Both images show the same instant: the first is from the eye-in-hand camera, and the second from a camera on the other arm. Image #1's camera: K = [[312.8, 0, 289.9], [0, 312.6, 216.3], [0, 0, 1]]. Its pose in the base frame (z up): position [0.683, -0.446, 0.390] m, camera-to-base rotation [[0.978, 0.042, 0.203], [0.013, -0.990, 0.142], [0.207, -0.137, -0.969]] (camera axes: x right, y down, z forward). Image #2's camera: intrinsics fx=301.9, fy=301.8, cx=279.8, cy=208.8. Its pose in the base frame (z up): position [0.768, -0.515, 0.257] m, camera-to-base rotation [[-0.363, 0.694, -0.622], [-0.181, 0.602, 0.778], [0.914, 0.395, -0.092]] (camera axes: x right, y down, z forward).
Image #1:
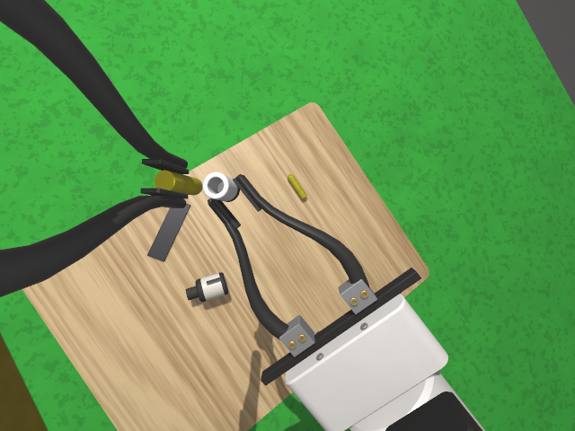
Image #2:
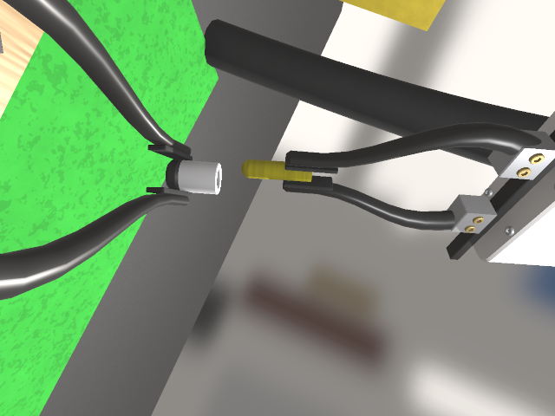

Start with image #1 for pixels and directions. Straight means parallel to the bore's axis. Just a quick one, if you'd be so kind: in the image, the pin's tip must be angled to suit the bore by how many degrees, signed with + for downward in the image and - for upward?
+2.3°

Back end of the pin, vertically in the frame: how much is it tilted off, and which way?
2.3°, down

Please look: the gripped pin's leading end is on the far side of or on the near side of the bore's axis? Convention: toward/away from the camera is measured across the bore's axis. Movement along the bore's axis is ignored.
Far side

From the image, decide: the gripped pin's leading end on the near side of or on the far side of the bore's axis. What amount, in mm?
5.5 mm to the far side

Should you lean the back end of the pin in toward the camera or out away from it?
away

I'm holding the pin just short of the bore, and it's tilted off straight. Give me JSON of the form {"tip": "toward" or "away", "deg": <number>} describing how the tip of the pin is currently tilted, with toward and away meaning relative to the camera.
{"tip": "away", "deg": 2.7}
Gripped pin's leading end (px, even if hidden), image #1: (196, 187)
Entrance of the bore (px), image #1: (215, 185)
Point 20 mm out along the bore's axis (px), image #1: (201, 180)
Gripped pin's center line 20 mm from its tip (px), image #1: (180, 184)
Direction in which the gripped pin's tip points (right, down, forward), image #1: [0.10, -0.02, 1.00]
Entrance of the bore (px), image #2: (218, 178)
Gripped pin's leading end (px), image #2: (241, 168)
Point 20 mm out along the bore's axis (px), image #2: (259, 181)
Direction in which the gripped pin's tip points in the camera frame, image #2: [-1.00, -0.07, 0.03]
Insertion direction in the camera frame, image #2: [-1.00, -0.07, -0.03]
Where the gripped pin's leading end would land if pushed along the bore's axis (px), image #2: (220, 166)
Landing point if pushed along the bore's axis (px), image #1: (204, 189)

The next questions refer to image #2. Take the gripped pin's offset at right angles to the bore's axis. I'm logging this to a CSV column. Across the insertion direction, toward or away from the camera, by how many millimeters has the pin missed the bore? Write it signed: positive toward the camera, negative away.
-3.0

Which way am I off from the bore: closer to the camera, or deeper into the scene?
Deeper into the scene.

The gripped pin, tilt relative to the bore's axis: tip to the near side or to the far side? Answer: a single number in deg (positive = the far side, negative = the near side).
3.4

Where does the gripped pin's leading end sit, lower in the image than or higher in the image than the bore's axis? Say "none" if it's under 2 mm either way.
Higher
